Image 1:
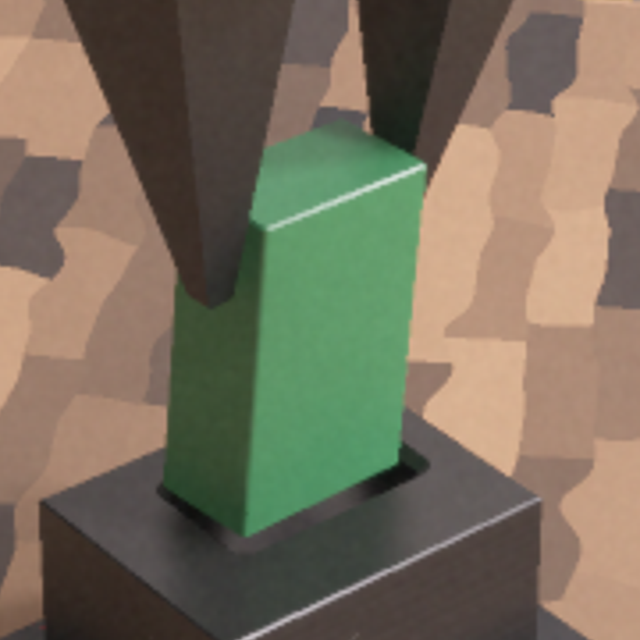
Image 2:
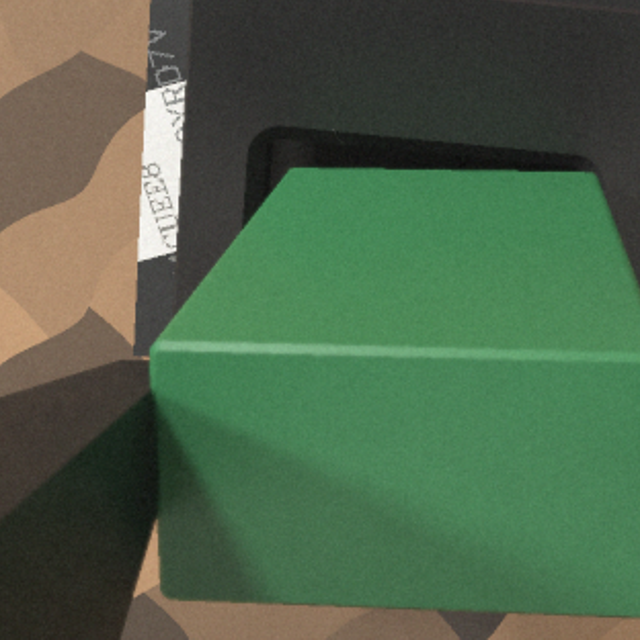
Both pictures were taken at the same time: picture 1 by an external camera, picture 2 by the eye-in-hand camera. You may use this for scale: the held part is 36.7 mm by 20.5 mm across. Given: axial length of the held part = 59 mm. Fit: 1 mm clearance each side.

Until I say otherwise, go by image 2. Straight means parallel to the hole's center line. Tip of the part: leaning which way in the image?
Right

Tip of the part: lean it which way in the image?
Left

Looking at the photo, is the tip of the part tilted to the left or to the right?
To the right.

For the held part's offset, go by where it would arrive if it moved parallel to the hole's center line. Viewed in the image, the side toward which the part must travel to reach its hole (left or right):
Left

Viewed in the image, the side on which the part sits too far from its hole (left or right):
Right

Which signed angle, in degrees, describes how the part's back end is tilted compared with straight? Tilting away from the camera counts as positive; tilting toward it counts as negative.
-2°

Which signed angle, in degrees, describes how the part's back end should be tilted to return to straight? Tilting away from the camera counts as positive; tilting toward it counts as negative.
+2°

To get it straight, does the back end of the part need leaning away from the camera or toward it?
Away from the camera

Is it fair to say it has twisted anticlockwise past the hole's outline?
Yes
